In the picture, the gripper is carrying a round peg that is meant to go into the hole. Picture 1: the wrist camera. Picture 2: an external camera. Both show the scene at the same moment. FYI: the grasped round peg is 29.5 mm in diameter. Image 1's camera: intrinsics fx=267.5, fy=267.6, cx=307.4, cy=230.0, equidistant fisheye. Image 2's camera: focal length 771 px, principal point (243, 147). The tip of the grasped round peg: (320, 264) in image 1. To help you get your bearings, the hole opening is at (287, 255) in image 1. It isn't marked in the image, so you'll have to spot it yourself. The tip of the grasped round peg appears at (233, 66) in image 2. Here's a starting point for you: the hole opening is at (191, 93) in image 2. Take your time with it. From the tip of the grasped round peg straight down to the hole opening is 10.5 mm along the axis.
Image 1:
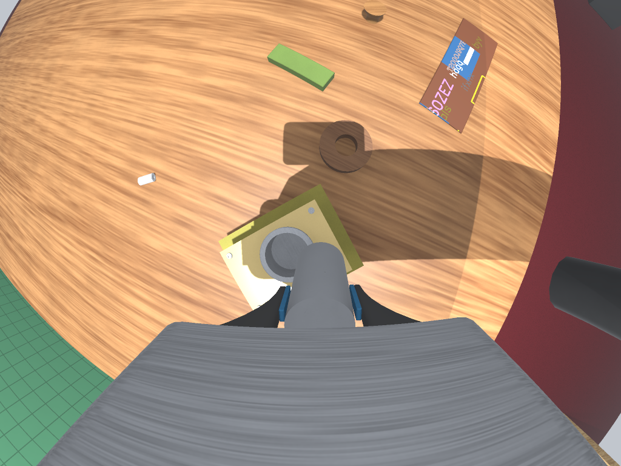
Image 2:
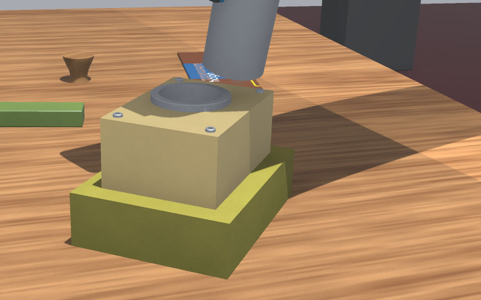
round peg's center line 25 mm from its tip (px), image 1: (320, 283)
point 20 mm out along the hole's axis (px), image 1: (283, 261)
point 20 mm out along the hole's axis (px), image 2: (192, 50)
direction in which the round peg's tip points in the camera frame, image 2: [-0.18, 0.85, 0.50]
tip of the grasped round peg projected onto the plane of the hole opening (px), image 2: (232, 87)
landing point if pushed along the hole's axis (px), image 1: (320, 261)

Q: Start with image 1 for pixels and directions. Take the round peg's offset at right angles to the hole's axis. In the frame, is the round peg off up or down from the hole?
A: down

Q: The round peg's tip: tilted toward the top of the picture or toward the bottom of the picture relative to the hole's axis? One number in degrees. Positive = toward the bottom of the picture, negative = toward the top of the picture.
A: -13.1

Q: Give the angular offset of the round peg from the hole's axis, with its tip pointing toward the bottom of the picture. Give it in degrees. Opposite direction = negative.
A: -13.1

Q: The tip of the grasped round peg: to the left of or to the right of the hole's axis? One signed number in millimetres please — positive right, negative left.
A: 22

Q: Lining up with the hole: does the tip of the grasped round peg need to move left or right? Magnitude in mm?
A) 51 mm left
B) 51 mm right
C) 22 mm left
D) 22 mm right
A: C
